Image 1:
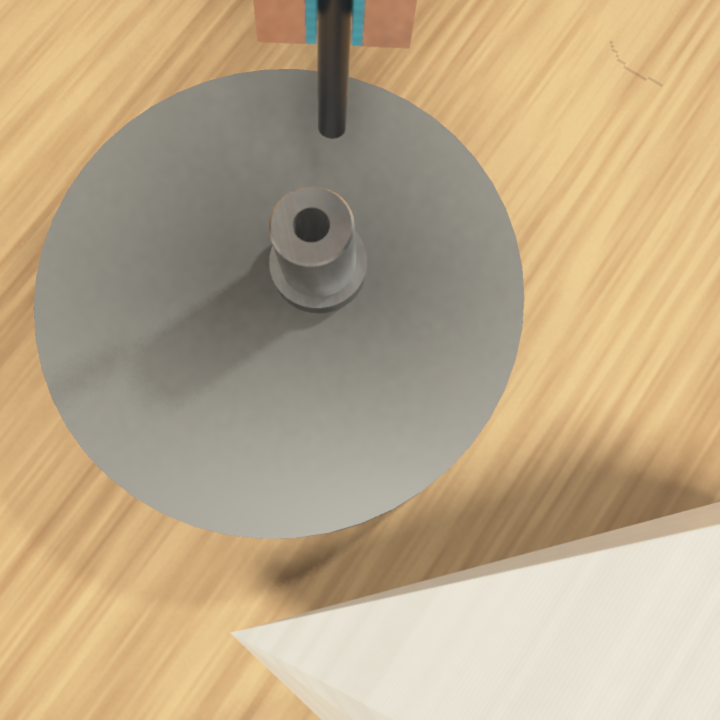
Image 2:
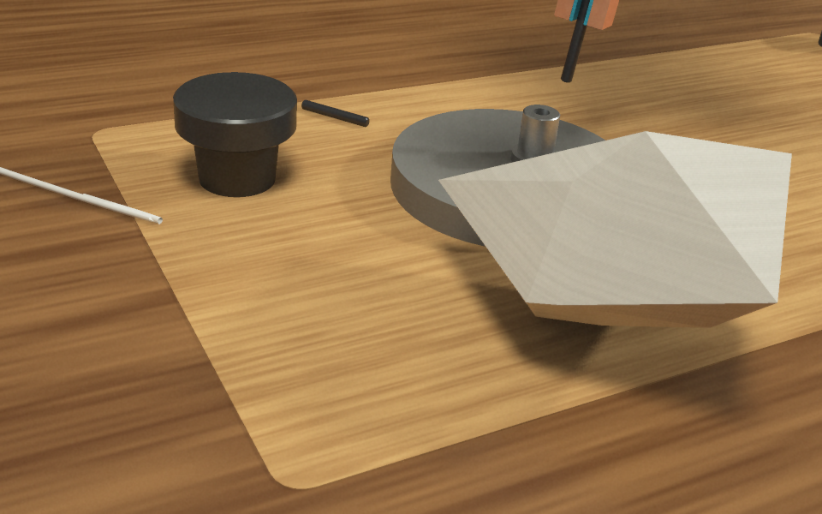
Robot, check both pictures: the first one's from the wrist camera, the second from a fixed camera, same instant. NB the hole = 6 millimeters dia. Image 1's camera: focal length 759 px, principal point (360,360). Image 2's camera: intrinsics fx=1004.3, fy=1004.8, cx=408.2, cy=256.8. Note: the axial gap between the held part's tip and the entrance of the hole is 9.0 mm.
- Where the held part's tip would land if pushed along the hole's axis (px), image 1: (334,157)
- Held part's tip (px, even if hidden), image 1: (331,129)
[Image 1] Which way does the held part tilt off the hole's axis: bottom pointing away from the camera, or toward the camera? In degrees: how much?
Toward, 8 deg
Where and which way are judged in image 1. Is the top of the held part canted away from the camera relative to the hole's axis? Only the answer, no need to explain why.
Yes
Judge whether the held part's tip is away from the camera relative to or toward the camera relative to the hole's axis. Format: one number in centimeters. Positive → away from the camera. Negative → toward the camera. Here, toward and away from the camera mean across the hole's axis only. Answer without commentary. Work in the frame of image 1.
+1.10
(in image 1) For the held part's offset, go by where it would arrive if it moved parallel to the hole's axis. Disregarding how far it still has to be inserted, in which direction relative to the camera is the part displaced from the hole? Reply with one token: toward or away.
away
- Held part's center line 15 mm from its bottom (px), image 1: (333,56)
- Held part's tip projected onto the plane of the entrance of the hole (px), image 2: (562,103)
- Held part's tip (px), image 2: (565,81)
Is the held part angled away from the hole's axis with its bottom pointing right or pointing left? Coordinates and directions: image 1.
Left
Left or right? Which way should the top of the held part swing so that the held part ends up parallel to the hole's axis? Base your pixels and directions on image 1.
Left
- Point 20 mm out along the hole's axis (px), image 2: (549,60)
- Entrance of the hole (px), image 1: (311,224)
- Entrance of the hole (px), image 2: (541,111)
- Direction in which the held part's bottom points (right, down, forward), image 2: [-0.19, 0.88, 0.44]
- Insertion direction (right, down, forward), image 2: [-0.07, 0.84, 0.54]
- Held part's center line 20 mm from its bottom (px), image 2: (580,28)
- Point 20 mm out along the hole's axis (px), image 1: (300,166)
